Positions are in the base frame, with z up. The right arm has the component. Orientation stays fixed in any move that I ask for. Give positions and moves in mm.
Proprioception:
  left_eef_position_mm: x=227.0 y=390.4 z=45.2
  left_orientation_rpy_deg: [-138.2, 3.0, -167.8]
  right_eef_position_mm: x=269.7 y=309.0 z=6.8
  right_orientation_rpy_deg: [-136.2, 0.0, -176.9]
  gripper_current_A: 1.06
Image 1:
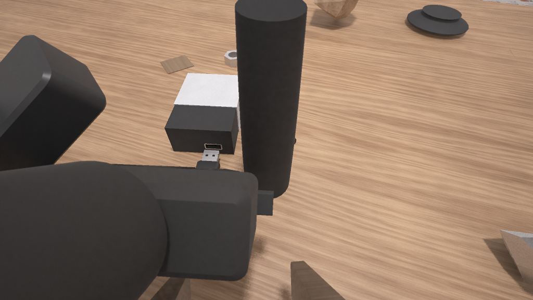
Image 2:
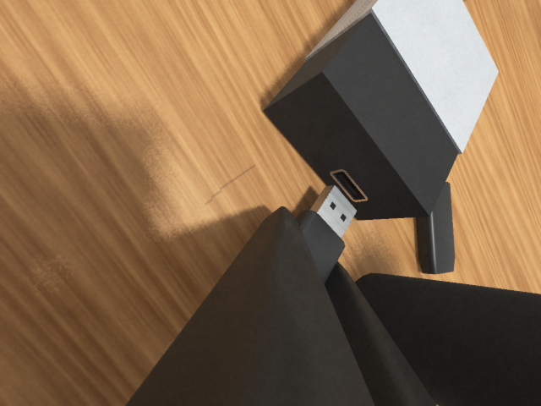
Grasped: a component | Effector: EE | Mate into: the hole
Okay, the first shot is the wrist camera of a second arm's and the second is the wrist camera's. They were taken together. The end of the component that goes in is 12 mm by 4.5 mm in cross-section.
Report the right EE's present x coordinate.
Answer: 269.7 mm

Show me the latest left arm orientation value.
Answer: [-138.2, 3.0, -167.8]
